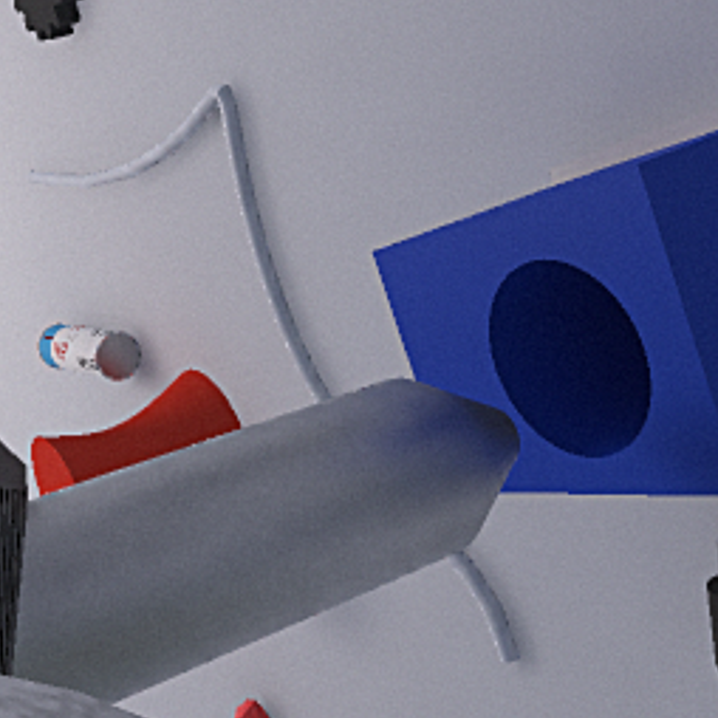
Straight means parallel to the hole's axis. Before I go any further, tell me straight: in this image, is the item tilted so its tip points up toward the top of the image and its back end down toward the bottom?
No
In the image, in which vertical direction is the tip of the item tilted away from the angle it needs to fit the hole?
Down
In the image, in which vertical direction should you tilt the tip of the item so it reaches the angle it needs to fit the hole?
Up
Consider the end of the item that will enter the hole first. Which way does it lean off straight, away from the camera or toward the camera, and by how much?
Away from the camera, 6.2°
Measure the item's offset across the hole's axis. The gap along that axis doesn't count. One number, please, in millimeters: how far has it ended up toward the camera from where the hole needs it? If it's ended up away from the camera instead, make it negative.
-3 mm
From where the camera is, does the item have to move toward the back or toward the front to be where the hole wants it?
front
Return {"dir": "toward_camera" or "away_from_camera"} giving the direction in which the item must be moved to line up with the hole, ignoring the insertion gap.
{"dir": "toward_camera"}
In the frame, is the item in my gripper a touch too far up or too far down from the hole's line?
down
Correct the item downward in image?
No
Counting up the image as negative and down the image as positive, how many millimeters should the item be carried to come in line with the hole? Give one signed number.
-7 mm
